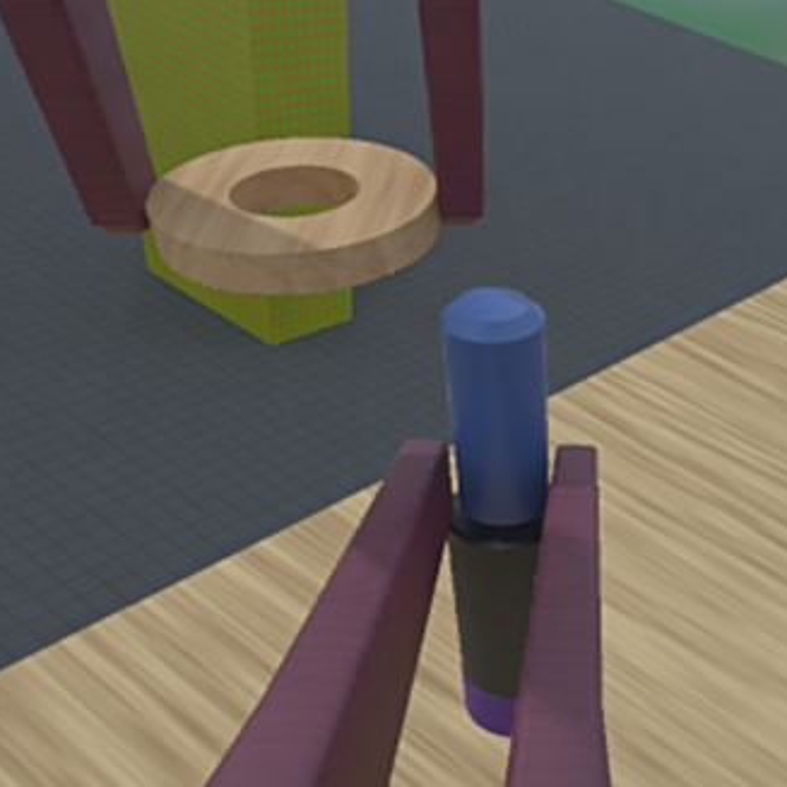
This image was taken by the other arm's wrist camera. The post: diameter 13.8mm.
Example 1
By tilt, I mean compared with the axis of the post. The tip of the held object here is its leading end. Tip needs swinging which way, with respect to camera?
Toward the camera.
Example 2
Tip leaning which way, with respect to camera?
Away from the camera.
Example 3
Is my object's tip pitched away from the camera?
Yes.
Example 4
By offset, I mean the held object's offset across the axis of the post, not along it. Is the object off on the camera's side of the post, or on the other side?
the other side
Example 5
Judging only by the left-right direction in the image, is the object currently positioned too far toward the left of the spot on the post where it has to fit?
Yes
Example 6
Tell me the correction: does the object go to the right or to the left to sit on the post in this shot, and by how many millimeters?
To the right, 23.2 millimeters
